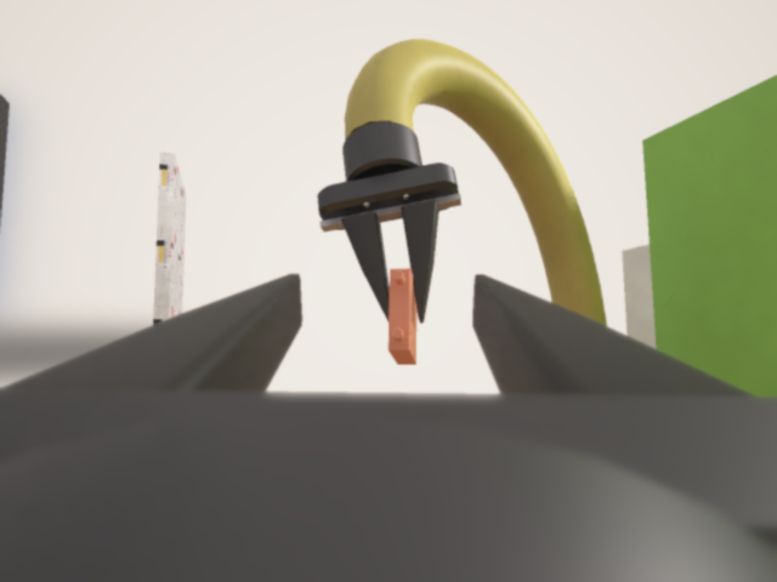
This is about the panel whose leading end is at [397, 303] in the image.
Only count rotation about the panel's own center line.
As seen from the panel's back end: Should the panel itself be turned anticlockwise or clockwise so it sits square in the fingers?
clockwise
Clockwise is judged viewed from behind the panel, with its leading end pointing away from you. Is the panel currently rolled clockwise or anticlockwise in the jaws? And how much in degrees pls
9° anticlockwise
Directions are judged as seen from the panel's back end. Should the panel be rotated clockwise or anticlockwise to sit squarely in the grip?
clockwise
